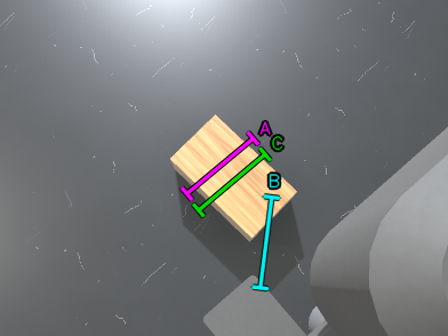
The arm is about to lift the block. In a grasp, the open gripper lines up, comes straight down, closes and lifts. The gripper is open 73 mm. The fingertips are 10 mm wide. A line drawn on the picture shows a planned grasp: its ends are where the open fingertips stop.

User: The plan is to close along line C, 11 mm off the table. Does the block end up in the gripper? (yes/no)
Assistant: yes
